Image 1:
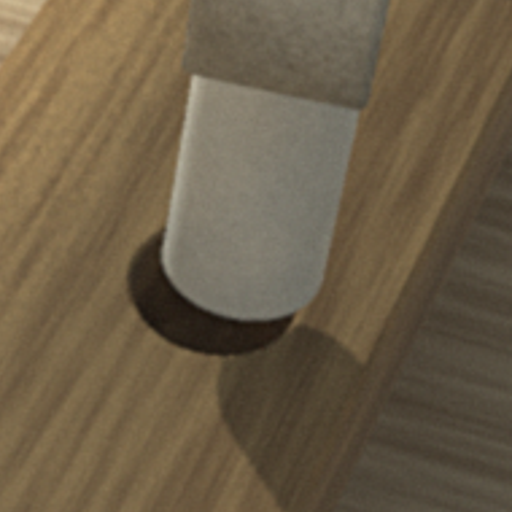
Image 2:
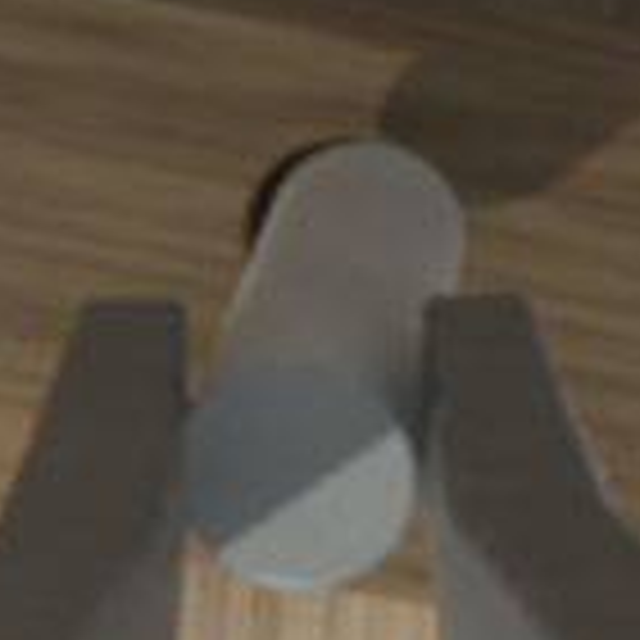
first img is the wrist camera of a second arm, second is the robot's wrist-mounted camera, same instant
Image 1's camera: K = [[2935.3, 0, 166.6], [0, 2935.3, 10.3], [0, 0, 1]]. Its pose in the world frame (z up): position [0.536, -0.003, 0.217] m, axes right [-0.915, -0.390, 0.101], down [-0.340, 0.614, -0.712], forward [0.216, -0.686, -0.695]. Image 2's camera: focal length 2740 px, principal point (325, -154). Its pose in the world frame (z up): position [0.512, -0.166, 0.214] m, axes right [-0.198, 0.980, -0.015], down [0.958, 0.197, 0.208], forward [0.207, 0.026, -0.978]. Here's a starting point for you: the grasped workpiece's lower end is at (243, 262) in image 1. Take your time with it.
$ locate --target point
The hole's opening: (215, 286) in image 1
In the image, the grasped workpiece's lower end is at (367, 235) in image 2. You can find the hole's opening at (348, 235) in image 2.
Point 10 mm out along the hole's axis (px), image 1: (229, 204)
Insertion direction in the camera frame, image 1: [-0.10, 0.71, 0.69]
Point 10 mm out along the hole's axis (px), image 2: (347, 288)
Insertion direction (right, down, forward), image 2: [0.02, -0.21, 0.98]
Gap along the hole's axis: 5.2 mm
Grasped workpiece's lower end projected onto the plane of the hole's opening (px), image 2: (367, 208)
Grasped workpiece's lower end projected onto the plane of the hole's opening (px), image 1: (235, 304)

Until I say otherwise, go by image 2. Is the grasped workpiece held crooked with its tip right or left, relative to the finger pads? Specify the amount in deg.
Right, 8°

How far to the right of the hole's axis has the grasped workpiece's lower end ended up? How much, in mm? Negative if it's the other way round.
1.3

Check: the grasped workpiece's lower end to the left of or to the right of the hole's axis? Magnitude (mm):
Right, 1.3 mm

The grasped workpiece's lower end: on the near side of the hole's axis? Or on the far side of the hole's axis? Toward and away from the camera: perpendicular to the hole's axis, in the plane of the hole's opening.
Near side

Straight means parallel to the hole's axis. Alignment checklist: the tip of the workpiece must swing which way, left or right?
left
